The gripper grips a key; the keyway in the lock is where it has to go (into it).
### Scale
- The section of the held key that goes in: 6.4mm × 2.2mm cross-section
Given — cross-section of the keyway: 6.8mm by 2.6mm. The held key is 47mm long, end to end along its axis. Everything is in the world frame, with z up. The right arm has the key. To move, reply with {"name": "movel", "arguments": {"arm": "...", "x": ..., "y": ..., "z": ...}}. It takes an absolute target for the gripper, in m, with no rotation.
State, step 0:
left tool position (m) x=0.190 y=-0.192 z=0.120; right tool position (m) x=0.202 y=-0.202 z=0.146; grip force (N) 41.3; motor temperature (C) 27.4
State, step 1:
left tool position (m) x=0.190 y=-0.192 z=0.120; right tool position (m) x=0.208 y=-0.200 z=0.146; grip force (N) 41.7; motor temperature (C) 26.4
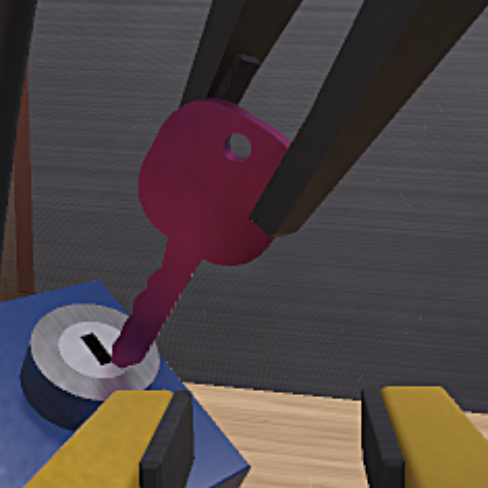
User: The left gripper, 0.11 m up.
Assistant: {"name": "movel", "arguments": {"arm": "left", "x": 0.190, "y": -0.192, "z": 0.230}}
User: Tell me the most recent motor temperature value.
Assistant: 26.4 C
